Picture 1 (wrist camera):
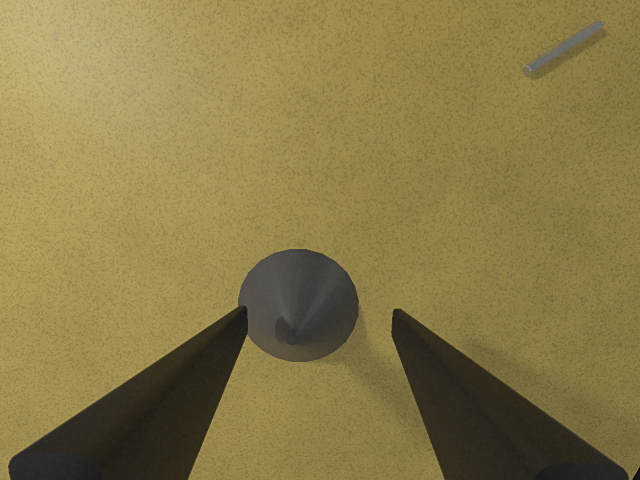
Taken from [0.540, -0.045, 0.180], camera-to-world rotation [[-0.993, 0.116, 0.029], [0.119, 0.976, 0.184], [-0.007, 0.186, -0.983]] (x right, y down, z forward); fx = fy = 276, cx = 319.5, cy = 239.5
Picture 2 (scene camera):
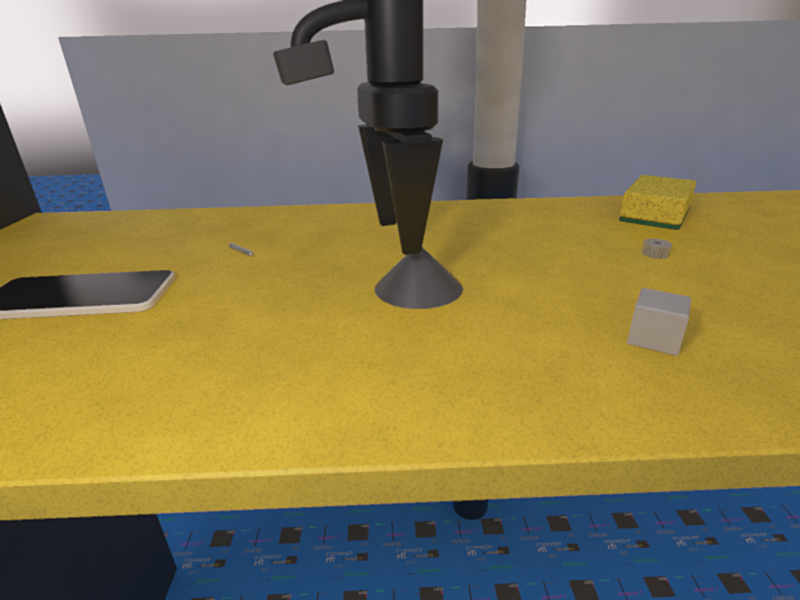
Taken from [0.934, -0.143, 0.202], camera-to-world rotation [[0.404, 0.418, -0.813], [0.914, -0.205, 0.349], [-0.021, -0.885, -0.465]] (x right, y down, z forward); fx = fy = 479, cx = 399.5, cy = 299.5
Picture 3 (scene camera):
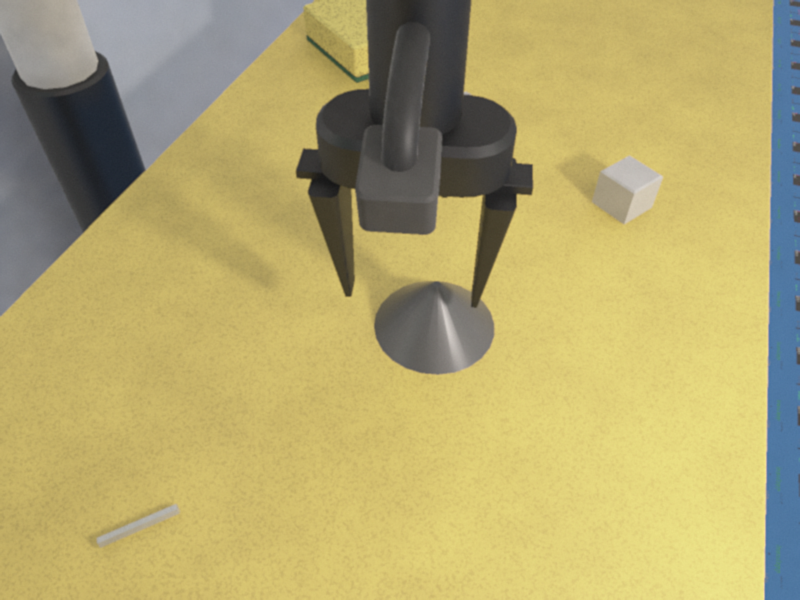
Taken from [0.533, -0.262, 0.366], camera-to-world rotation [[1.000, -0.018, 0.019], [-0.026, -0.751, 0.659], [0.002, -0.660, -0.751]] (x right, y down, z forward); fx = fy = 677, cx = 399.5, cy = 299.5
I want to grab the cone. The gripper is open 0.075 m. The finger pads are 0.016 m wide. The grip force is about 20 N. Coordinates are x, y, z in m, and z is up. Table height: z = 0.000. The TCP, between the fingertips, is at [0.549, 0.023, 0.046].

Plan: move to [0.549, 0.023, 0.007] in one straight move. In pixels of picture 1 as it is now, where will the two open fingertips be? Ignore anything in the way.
[263, 291] and [376, 293]

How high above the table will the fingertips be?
0.007 m

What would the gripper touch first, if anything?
The cone
